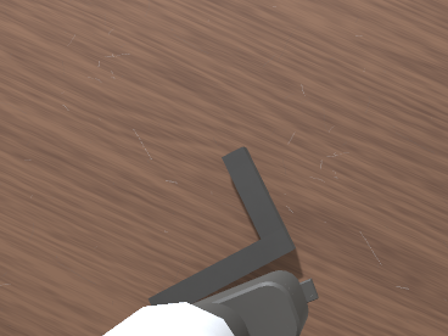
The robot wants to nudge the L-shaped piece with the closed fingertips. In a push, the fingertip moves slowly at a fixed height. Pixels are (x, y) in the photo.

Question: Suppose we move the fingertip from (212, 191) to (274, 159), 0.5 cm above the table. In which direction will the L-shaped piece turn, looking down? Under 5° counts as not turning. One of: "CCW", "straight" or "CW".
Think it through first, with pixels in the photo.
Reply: In the photo, it goes mostly right.
The center of mass is at (235, 241).
The push's line passes above the center of mass.
Pushing right, above the center of mass, turns it clockwise.
Answer: CW
